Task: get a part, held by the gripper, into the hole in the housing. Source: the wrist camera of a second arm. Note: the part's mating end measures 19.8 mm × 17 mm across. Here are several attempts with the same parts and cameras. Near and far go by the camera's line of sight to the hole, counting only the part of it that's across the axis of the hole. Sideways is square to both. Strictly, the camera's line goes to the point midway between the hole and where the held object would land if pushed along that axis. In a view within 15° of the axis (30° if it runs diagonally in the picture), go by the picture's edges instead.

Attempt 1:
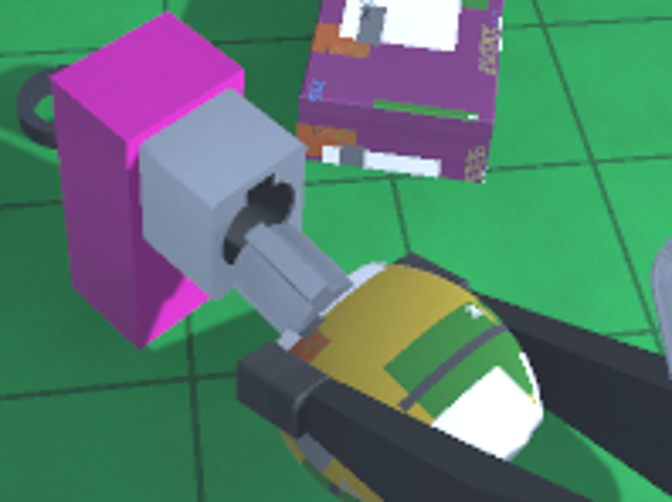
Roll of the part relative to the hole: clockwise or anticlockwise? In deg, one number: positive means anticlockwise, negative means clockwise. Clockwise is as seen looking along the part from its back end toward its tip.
+16
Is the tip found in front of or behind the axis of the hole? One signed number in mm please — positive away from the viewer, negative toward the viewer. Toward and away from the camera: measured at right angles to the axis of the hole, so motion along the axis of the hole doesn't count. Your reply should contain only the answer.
-3
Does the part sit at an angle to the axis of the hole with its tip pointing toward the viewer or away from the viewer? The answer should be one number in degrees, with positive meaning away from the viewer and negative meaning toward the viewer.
+6

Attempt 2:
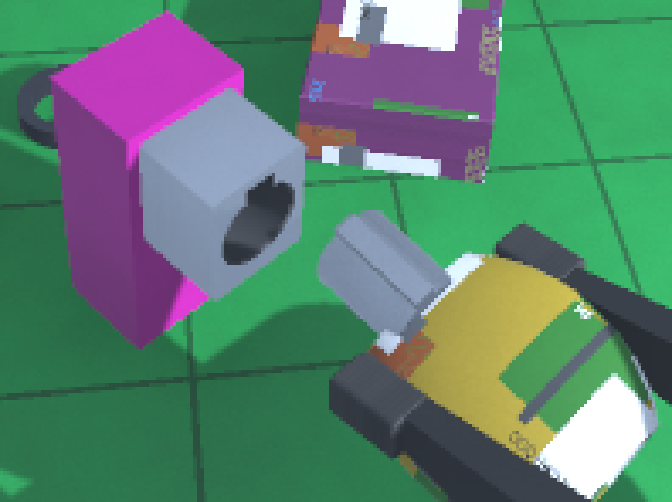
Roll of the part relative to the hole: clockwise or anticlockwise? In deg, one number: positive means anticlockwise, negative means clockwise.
+18
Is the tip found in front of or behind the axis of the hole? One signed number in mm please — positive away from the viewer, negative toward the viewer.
-14
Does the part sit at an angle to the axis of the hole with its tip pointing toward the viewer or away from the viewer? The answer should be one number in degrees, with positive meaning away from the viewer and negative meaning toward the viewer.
-5

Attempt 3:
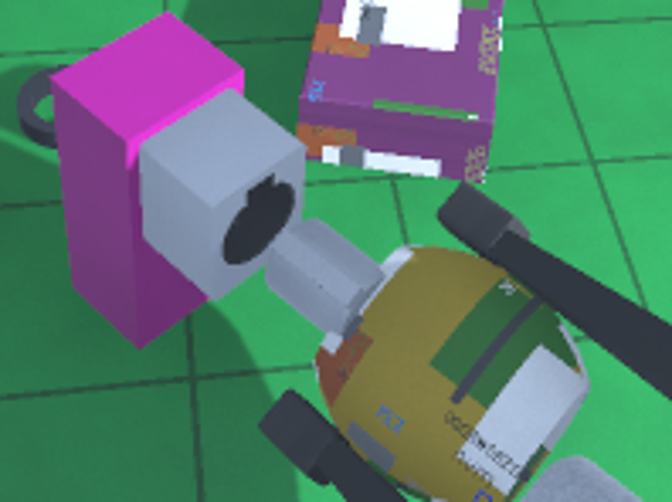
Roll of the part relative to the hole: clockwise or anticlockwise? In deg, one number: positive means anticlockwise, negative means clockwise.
+29
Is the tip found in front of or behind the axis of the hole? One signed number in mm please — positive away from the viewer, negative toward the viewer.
0

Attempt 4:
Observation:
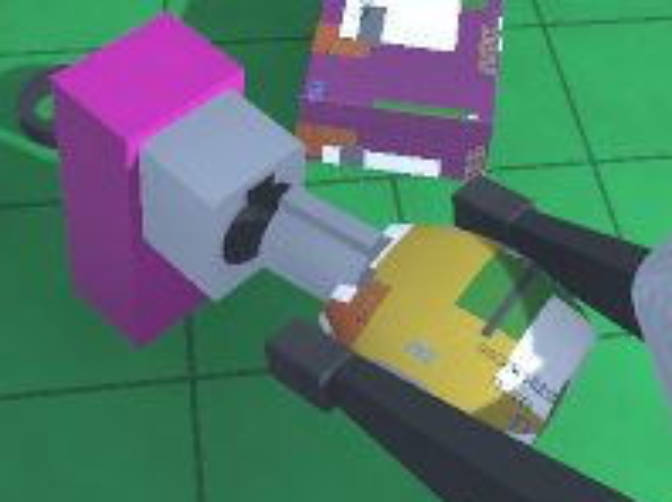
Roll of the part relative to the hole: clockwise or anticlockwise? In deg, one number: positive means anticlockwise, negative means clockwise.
-1
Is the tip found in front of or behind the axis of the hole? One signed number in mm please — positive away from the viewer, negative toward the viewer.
-5
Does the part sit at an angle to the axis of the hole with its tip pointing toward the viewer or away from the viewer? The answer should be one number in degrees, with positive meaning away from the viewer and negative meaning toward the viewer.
-7

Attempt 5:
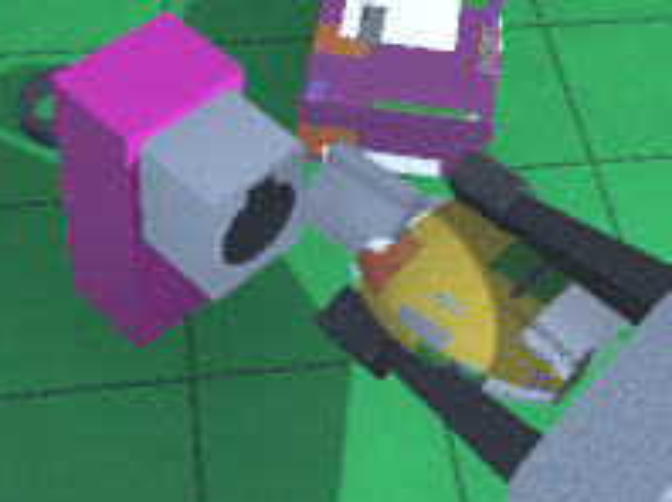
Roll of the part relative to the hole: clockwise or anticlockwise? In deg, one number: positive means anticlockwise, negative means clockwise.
-9
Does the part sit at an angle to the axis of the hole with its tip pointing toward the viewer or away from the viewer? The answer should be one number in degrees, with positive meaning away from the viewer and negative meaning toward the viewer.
-2

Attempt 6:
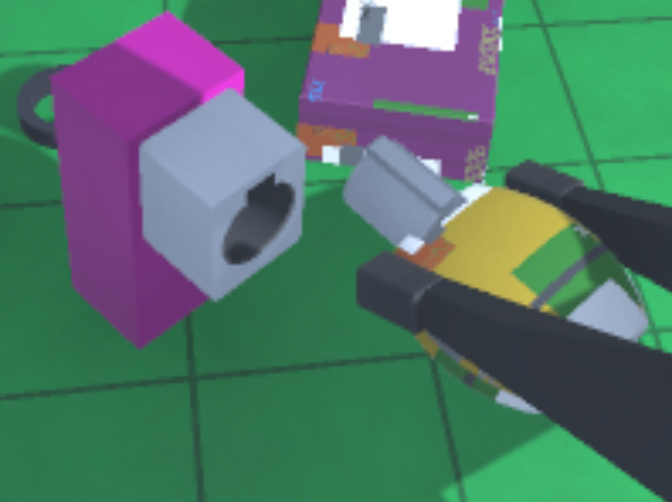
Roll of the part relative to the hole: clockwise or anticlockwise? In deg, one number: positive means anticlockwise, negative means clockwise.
+5
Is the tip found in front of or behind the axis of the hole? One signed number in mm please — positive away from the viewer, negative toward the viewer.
+12
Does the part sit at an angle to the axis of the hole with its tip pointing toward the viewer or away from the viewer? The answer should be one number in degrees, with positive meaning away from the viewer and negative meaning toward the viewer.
-3

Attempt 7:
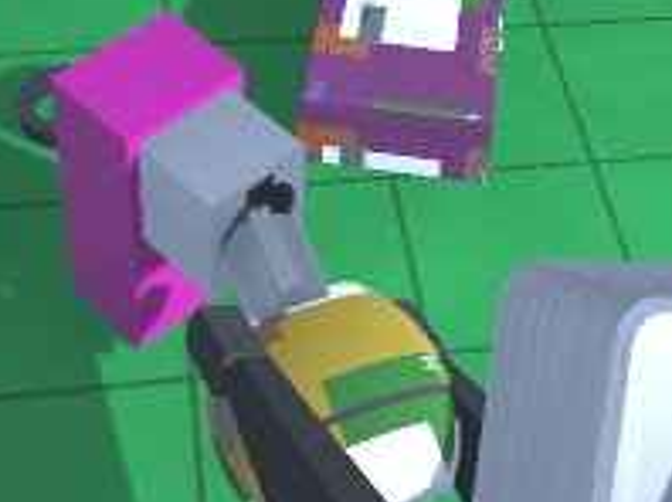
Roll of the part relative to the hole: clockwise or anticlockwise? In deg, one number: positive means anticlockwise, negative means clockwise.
+7
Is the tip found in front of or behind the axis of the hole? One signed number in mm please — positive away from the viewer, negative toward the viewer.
-1
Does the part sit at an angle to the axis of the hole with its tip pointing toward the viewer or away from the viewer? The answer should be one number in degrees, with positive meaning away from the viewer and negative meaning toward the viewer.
+13
